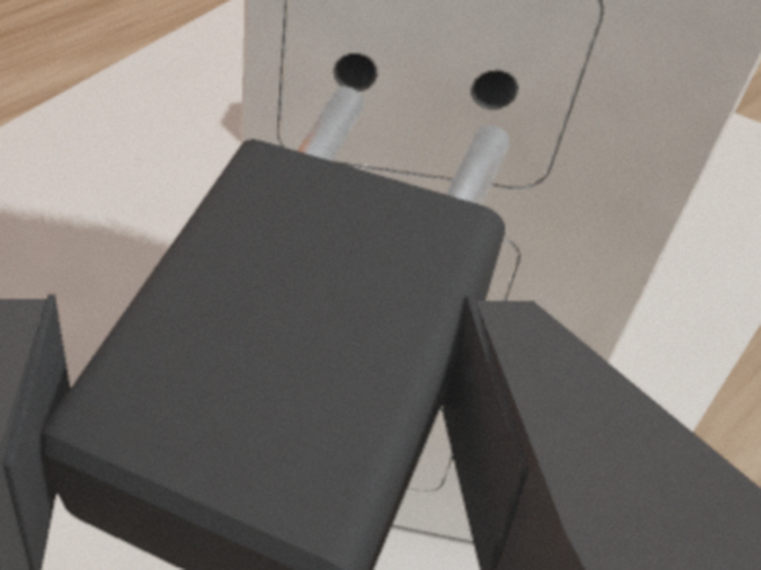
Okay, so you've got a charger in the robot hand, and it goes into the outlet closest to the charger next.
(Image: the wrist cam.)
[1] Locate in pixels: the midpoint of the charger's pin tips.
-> (419, 117)

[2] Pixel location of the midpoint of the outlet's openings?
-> (423, 81)

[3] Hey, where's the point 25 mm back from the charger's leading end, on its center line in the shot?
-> (345, 253)

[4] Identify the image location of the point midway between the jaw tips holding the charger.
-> (258, 354)

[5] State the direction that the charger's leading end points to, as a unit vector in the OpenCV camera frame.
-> [0.46, -0.72, 0.52]

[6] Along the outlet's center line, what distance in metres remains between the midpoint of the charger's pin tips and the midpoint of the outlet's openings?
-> 0.0117 m

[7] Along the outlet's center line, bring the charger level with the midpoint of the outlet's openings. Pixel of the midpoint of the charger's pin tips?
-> (425, 69)

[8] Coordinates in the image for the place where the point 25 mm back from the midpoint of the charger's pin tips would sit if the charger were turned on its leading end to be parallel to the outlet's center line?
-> (401, 246)

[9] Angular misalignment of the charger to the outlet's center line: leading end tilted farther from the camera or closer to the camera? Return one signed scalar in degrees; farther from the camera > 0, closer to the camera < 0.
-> -7

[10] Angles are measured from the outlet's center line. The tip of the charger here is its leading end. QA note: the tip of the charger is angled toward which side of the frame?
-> Right

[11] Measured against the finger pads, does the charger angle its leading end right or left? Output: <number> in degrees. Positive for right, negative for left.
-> +26

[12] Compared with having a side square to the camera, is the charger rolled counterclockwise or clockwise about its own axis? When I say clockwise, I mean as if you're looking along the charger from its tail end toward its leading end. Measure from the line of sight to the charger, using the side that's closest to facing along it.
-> counterclockwise

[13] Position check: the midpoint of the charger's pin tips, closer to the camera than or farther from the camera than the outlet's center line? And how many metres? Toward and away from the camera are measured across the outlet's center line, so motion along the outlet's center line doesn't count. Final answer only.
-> 0.0019 m closer

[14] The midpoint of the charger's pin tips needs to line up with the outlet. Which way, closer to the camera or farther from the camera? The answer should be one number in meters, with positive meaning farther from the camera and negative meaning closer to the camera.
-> +0.0019

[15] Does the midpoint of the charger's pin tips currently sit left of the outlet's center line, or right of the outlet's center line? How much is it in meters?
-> 0.0000 m

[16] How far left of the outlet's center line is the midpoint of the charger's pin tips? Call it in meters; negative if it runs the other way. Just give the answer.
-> 0.0000
